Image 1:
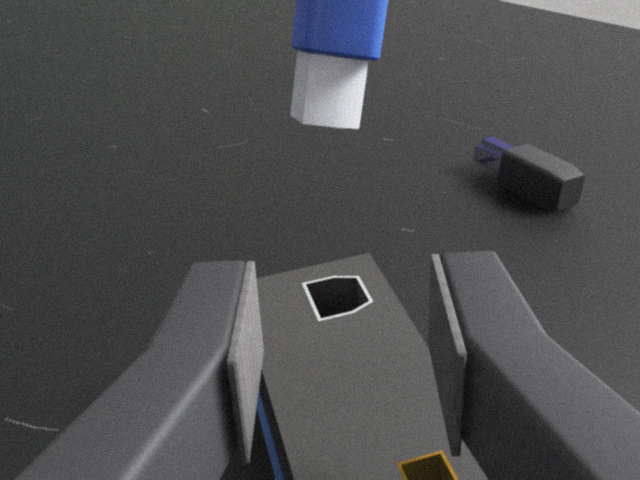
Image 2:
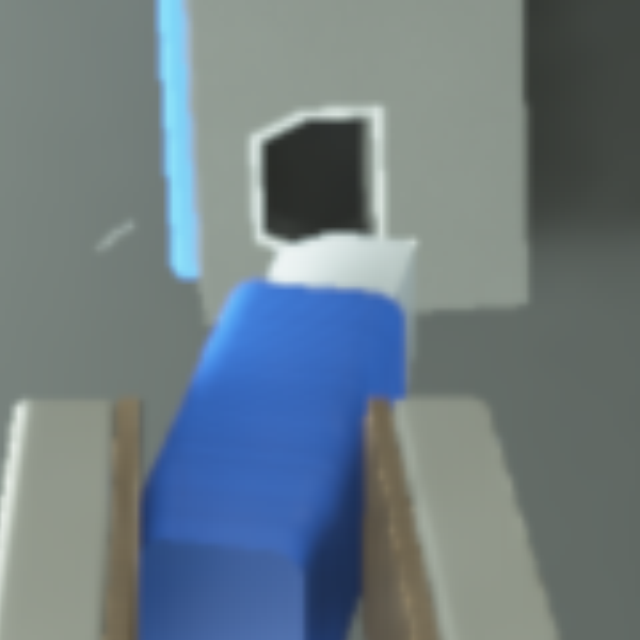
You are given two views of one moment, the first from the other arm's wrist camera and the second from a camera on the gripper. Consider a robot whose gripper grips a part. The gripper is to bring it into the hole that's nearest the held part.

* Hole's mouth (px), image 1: [338, 295]
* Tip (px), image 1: [324, 123]
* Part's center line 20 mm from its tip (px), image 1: [338, 13]
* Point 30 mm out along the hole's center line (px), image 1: [325, 169]
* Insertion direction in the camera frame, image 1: [0.09, 0.84, 0.53]
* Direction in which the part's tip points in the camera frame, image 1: [-0.13, 0.96, 0.27]
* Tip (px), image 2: [347, 304]
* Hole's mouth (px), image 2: [318, 185]
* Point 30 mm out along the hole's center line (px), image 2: [348, 261]
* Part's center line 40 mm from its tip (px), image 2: [244, 572]
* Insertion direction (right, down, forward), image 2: [-0.11, -0.26, 0.96]
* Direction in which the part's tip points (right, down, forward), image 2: [0.17, -0.47, 0.87]
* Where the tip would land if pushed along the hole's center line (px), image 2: [308, 200]
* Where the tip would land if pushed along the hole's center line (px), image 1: [340, 290]

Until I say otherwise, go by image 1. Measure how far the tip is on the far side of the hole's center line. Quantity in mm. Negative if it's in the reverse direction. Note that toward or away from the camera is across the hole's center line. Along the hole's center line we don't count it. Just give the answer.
1.6

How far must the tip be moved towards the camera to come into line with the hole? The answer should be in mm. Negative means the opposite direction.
1.6

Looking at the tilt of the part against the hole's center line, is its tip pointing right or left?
Left

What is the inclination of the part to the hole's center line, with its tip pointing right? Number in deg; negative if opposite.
-12.9

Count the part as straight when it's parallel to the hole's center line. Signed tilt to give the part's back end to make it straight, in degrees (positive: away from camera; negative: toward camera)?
-16.2°

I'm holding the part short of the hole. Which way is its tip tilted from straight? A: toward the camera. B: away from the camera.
A

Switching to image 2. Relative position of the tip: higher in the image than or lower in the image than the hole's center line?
Lower

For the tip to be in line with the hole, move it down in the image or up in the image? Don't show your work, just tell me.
Up

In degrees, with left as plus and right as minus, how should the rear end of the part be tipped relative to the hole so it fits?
-15.7°

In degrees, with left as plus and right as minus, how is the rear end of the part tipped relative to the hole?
+15.7°

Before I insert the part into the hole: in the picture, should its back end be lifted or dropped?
Lifted

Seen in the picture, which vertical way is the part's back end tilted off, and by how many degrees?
Down, 12.9°
